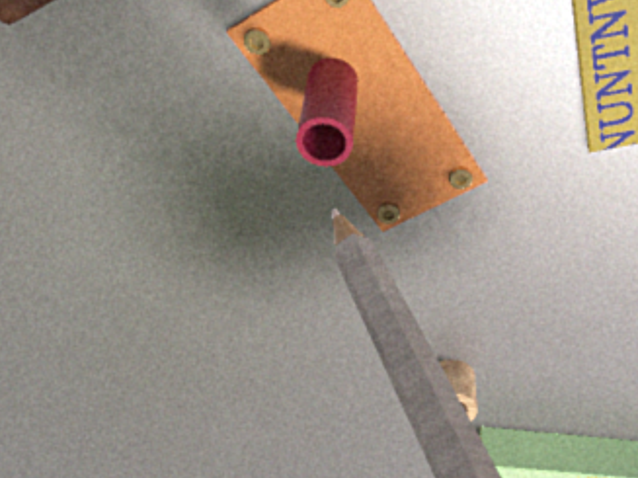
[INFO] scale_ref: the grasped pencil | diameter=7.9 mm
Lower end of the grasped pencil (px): (333, 210)
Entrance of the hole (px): (324, 142)
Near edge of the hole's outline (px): (326, 123)
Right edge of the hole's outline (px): (346, 145)
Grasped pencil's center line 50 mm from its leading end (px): (405, 354)
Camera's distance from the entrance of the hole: 20.4 cm
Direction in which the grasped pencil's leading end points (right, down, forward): [-0.30, -0.52, 0.80]

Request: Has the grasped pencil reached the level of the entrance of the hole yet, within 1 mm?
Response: No
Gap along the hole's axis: 29.8 mm
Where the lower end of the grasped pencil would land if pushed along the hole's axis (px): (342, 131)

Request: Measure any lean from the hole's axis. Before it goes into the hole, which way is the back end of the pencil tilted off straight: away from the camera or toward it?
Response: The back end is tilted 11° toward the camera.

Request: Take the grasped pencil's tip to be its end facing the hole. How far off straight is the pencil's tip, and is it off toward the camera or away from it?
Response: 11°, away from the camera

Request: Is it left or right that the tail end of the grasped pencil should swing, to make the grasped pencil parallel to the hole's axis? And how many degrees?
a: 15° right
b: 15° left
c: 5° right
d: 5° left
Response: b

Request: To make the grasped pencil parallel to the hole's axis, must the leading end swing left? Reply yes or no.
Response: No

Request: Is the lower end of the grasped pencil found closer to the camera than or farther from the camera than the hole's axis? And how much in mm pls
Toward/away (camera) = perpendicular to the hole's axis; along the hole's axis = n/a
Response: Closer, 3.5 mm

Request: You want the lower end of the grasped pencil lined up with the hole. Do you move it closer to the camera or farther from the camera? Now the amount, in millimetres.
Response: Farther, 3.5 mm
